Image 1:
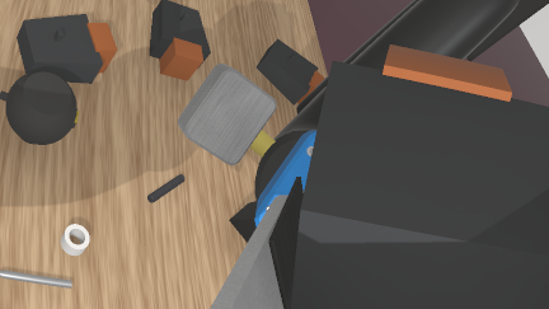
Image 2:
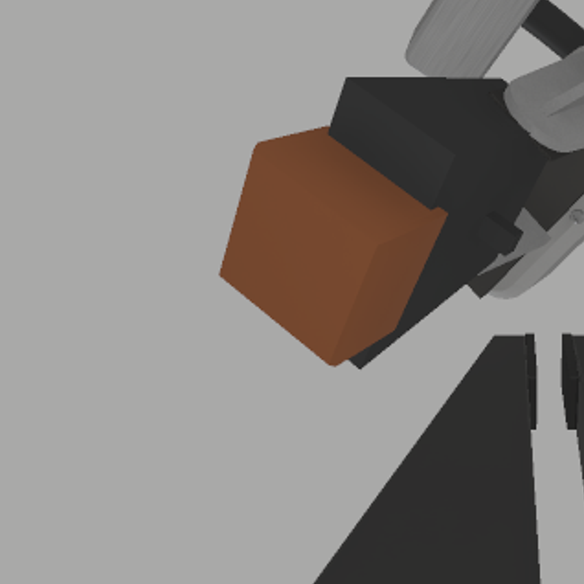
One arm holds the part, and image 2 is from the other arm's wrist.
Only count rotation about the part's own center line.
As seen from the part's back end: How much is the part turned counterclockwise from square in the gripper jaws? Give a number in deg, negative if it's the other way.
-14
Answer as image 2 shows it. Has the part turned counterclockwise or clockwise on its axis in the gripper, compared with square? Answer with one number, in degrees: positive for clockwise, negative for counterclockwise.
-14
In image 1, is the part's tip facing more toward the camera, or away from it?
Away
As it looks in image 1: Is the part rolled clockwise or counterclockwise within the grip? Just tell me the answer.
Clockwise
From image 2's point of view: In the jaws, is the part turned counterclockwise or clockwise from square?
Counterclockwise
